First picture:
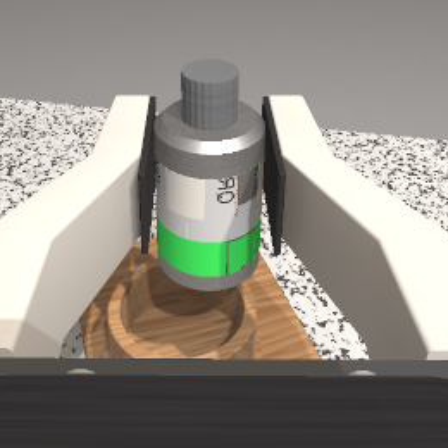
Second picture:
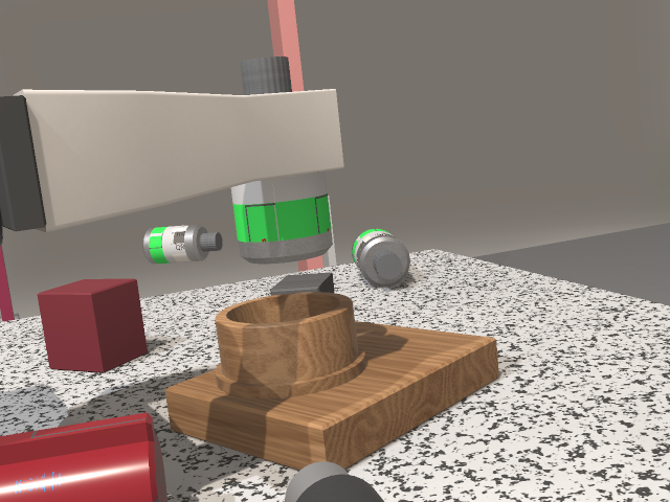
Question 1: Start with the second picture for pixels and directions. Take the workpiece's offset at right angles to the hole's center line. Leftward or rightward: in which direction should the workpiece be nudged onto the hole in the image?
Leftward
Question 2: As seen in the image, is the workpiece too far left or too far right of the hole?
Too far right
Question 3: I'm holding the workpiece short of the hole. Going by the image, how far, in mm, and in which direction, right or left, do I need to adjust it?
2.7 mm, left
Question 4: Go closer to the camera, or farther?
Farther.
